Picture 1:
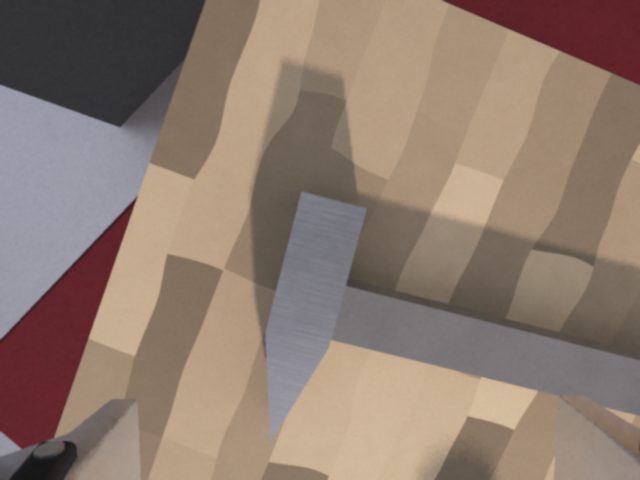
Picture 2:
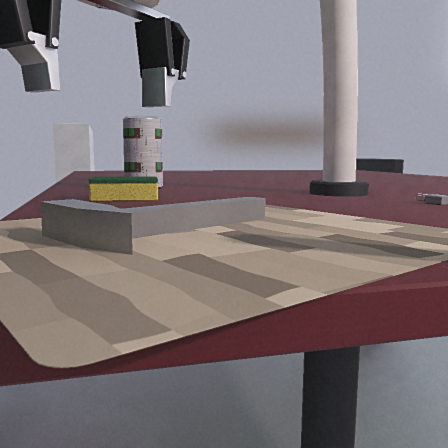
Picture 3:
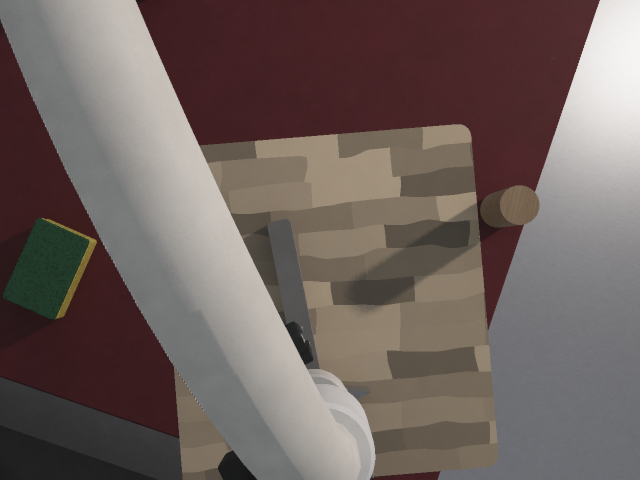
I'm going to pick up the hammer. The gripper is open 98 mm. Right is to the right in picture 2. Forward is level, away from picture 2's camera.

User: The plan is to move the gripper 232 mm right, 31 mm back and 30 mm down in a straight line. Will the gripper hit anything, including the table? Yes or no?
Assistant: No
